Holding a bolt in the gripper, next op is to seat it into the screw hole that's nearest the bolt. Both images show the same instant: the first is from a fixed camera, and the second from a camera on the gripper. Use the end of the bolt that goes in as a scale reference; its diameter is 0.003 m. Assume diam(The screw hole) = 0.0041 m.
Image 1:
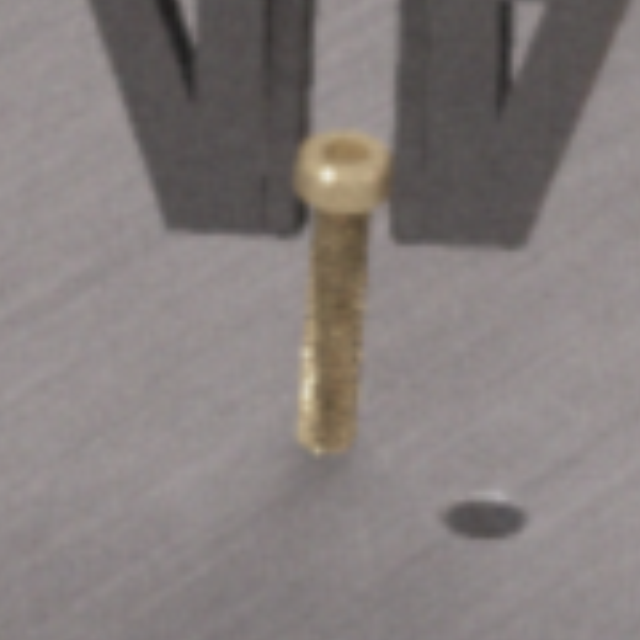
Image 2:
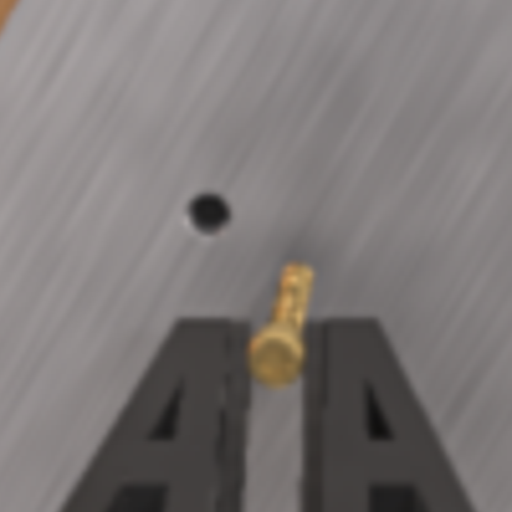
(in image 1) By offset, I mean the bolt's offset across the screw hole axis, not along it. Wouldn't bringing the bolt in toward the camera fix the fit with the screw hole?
Yes

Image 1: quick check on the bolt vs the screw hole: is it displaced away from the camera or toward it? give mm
away from the camera, 6.8 mm

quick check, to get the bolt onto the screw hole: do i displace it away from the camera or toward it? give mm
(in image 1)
toward the camera, 6.8 mm

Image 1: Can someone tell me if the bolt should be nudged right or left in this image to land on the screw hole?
It should be nudged right.

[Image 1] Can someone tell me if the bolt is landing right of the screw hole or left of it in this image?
It's landing left of it.

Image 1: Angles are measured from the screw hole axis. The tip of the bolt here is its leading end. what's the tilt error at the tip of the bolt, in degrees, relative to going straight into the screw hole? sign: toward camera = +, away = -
-4°

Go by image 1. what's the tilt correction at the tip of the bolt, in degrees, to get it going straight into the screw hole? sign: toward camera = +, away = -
+4°

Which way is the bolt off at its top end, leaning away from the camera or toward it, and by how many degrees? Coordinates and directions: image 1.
Toward the camera, 4°

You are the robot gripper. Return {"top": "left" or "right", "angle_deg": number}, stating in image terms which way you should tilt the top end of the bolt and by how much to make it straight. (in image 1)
{"top": "left", "angle_deg": 3}

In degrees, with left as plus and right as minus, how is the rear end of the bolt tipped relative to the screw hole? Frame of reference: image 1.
-3°
